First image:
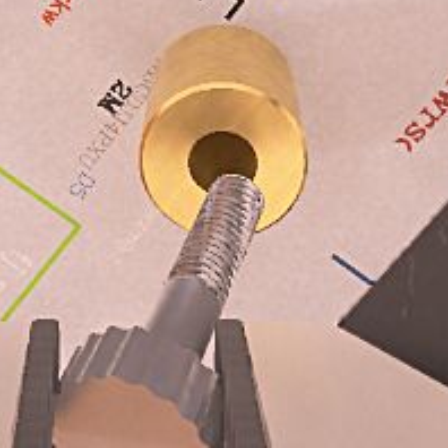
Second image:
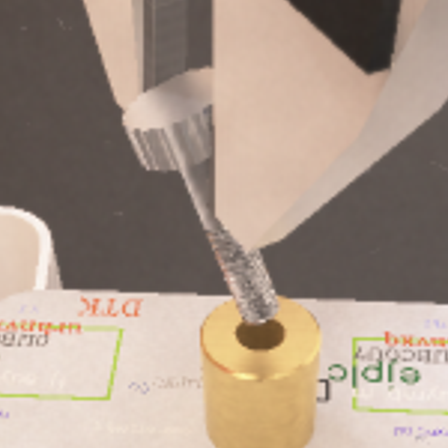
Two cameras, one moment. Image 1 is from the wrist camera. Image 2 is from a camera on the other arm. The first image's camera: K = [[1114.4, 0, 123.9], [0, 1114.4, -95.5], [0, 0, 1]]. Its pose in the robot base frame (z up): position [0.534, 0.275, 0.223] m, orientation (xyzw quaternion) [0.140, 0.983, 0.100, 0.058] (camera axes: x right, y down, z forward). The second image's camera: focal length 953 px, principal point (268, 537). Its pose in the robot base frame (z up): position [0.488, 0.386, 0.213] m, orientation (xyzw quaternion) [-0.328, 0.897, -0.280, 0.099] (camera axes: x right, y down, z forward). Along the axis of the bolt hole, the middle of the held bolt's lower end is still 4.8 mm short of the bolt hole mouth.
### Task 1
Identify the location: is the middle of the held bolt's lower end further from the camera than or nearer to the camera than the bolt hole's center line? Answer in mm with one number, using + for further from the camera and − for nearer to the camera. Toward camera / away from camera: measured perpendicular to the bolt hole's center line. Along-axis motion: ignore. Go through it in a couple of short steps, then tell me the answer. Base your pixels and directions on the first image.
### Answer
The first image: tip at (237, 196), bolt hole at (222, 163)
The second image: tip at (261, 312), bolt hole at (260, 333)
Let g be the gap along the axis, d the offset away from the first image's camera, and s the offset to the right in the first image
s ≈ 1.3 mm
In the first image it looks 2.8 mm out along the axis: 0.43 g + 0.9 d - 0.01 s = 2.8
In the second image it looks 2.5 mm out along the axis: 0.73 g - 0.39 d - 0.56 s = 2.5
Solving: g = 4.9 mm, d = 0.8 mm
=> 0.8

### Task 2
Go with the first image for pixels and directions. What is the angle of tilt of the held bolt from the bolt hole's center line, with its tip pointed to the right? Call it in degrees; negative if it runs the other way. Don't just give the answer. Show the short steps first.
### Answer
Tip at (237, 196)
20 mm back along its center line: (162, 366)
If it were straight, that would be at (241, 330)
The difference has a component of 80.3 px to the left
At about 14.17 px/mm, that's 80.3 / 14.17 = 5.7 mm
Its tail end leans asin(5.7 / 20) = 17° that way, so its tip points to the right
=> 17

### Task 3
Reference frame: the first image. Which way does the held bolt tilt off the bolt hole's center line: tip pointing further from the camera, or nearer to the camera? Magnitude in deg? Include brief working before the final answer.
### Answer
Tip at (237, 196)
20 mm back along its center line: (162, 366)
If it were straight, that would be at (241, 330)
The difference has a component of 47.8 px further from the camera
At about 12.62 px/mm, that's 47.8 / 12.62 = 3.8 mm
Its tail end leans asin(3.8 / 20) = 11° that way, so its tip points nearer to the camera
=> nearer, 11°

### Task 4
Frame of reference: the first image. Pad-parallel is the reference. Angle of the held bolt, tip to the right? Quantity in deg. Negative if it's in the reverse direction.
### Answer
21

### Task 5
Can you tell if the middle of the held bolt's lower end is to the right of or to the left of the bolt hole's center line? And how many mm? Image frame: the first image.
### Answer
right, 1.3 mm

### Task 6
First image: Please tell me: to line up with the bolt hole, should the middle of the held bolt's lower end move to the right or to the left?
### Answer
left
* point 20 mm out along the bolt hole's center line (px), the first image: (222, 282)
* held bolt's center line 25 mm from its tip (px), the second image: (184, 117)
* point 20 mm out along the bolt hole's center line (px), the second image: (260, 197)
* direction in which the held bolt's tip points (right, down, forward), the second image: [0.31, 0.64, 0.71]
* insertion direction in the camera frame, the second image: [-0.01, 0.57, 0.82]
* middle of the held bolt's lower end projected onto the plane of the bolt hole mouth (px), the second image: (261, 341)
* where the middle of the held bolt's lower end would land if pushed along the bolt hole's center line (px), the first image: (237, 171)
